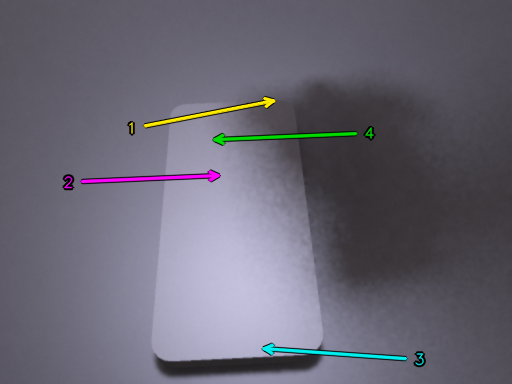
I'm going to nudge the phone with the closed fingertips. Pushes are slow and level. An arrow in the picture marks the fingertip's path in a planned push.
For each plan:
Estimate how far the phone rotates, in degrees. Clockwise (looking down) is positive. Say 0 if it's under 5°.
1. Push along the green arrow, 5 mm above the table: -29
